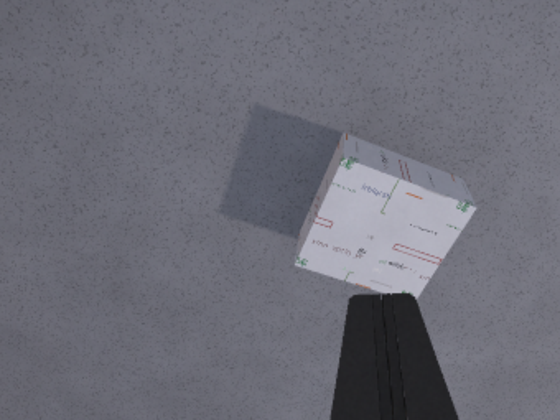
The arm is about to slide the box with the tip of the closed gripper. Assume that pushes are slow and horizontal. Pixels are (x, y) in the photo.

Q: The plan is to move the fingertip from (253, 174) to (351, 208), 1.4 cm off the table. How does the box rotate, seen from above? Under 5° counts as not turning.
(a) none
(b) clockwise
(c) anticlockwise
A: a
